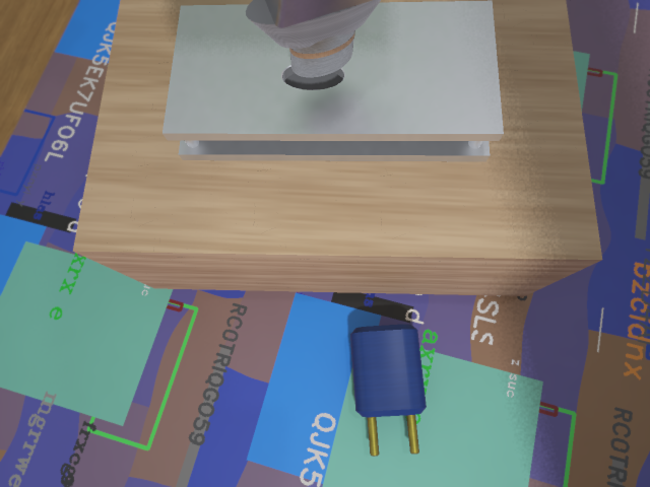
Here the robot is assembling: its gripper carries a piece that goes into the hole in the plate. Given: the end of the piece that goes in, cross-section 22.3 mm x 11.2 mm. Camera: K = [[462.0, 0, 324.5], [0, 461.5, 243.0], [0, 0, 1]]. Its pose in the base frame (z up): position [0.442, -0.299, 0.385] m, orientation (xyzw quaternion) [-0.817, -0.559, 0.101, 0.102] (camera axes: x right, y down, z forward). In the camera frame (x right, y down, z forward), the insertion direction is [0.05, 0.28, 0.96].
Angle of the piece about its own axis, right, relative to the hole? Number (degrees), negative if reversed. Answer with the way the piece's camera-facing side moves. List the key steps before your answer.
Across its tip, its midline runs from (294, 70) to (349, 52)
Matched to the hole, that would run from (292, 60) to (351, 62)
So it's rolled about 22° right
Answer: 22
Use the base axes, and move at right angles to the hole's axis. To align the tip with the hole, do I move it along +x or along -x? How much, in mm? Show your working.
Move right ≈ -3.7 mm, along [0.27, 0.96, 0.00]
Move farther from the camera ≈ 4.3 mm, along [-0.96, 0.27, 0.00]
x: -3.7 × 0.27 + 4.3 × -0.96 = -5.1 mm
Answer: -x, 5.1 mm
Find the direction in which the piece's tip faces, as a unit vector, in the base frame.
[-0.07, -0.05, -1.00]
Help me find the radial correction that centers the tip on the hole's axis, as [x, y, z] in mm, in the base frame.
[-5.1, -2.4, 0.0]
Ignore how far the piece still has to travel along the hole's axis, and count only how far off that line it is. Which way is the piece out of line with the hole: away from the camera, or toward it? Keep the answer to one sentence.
It is out of line toward the camera.
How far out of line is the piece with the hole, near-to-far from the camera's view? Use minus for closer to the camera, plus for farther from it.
-4.3 mm
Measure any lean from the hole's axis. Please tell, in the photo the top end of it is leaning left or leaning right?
right
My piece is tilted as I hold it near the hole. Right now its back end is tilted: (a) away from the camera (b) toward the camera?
b
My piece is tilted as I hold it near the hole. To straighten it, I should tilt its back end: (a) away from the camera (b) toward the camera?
a
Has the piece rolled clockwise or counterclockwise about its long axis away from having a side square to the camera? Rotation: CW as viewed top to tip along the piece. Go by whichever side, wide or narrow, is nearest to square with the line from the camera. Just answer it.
Counterclockwise
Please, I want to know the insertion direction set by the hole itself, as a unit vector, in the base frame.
[0.00, 0.00, -1.00]
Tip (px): (322, 61)
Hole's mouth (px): (313, 75)
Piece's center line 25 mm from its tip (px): (323, 9)
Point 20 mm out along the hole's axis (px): (308, 37)
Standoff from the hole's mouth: 12.5 mm
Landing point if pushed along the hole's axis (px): (324, 83)
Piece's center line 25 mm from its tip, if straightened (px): (317, 6)
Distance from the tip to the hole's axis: 5.7 mm
